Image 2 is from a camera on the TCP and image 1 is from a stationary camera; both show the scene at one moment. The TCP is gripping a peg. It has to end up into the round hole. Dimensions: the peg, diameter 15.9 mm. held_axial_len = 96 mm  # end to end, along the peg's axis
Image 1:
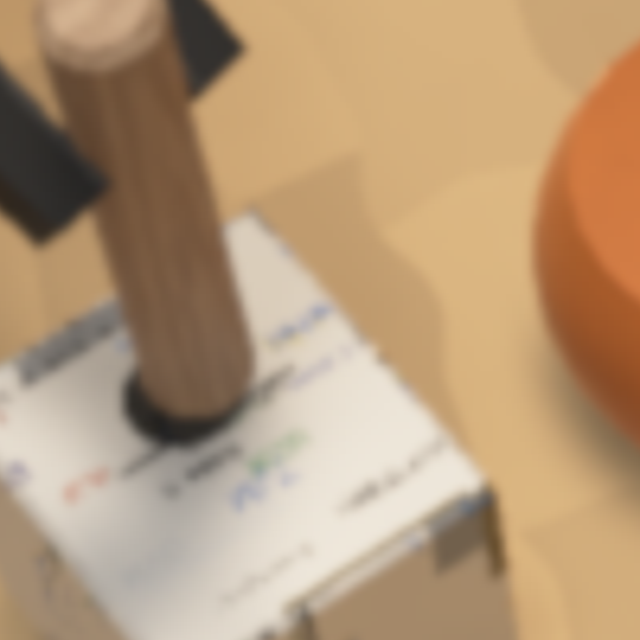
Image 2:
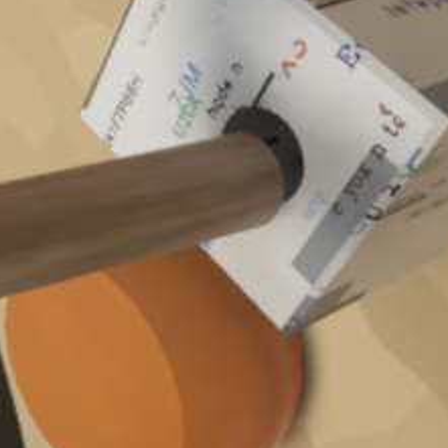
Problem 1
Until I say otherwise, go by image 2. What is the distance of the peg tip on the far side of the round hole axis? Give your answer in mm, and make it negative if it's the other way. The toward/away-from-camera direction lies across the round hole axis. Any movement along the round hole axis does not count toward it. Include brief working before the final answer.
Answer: Image 2: tip at [253, 178], round hole at [260, 155]
Image 1: tip at [200, 371], round hole at [182, 395]
Let g be the gap along the axis, d the offset away from image 2's camera, and s the offset downward in image 2
s ≈ 3.0 mm
In image 2 it looks 2.5 mm out along the axis: 0.68 g + 0.74 d - 0.01 s = 2.5
In image 1 it looks 3.1 mm across the axis (right is positive): 0.99 d + 0.11 s = 3.1
Solving: g = 0.7 mm, d = 2.8 mm
=> 2.8
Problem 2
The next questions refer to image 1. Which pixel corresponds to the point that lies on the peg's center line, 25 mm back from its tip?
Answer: [176, 285]
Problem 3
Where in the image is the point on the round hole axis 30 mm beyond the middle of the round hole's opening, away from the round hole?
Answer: [153, 272]
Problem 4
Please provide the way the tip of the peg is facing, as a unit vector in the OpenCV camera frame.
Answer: [0.09, 0.46, 0.89]
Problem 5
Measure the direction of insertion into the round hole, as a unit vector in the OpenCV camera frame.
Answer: [0.09, 0.55, 0.83]
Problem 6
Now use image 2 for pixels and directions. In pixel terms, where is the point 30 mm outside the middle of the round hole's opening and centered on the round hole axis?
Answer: [130, 206]
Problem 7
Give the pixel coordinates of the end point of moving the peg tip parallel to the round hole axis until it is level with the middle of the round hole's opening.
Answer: [256, 177]
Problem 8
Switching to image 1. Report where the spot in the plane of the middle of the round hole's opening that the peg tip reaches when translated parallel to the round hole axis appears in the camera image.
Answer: [201, 374]
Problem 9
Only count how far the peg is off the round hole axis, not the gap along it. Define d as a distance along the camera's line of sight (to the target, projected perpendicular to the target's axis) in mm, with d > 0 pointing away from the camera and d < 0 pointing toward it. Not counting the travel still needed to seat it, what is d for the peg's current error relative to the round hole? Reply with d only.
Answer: 2.7
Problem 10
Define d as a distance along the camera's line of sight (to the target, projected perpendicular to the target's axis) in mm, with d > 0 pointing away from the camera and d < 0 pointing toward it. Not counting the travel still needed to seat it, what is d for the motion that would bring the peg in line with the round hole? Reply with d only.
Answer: -2.7
